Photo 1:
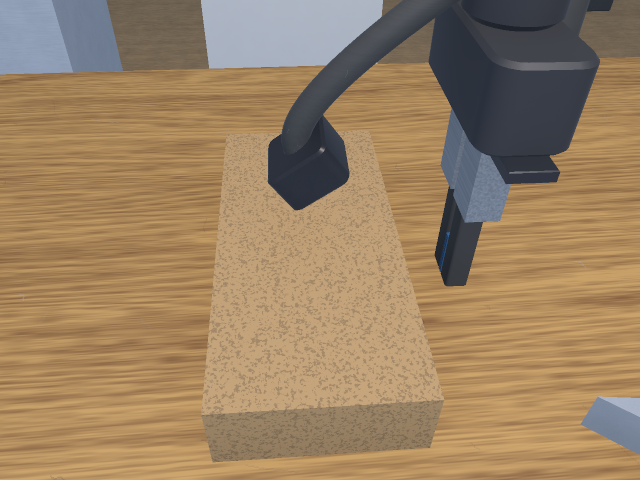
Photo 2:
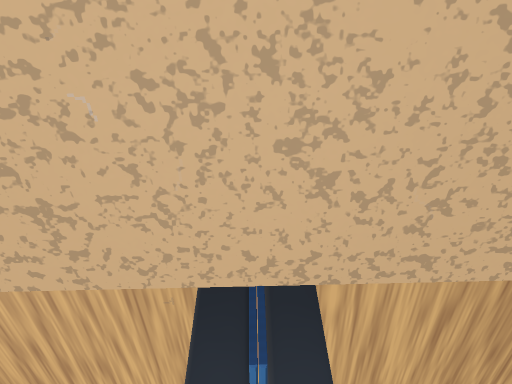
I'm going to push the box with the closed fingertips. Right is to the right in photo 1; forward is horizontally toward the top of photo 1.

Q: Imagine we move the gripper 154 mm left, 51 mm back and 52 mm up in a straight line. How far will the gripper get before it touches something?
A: About 33 mm
